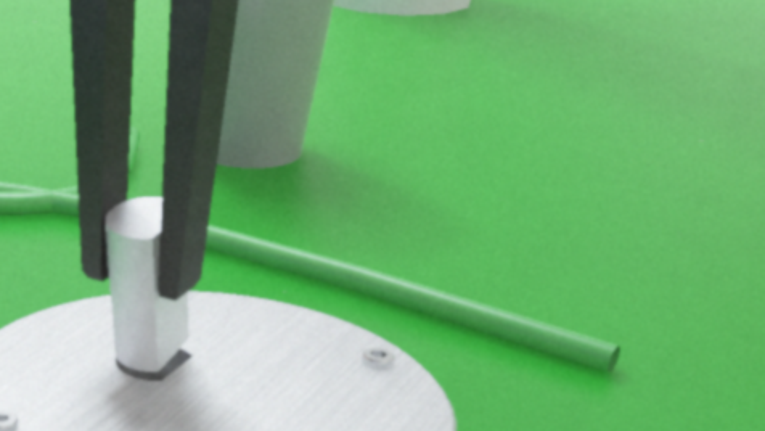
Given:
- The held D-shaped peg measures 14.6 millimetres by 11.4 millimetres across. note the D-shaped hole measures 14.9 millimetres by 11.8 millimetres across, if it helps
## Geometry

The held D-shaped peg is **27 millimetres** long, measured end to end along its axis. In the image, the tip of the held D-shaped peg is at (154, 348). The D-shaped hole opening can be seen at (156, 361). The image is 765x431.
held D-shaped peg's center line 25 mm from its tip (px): (148, 229)
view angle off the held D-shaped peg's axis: 55.8 degrees
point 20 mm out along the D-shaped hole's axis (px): (161, 261)
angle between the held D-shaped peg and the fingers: 8.8 degrees
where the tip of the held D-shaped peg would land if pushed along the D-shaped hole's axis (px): (153, 359)
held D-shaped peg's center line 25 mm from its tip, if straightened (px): (160, 221)
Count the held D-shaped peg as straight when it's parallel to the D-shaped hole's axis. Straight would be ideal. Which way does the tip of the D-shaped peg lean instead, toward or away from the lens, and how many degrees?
Away from the lens, 7.6°
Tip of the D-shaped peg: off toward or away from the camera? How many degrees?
Away, 7.6°
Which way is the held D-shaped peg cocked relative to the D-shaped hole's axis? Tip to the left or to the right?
right
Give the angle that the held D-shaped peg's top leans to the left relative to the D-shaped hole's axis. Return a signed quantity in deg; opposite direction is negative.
4.5
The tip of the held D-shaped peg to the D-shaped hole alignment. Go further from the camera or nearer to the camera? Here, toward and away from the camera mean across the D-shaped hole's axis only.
nearer
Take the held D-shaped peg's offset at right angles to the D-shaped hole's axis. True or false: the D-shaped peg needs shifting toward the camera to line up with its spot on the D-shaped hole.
True
